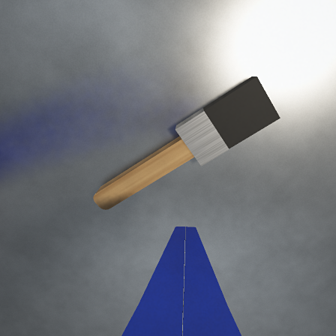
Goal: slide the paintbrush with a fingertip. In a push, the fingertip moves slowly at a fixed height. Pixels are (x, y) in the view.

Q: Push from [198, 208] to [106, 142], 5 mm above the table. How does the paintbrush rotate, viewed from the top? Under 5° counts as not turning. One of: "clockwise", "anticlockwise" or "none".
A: clockwise
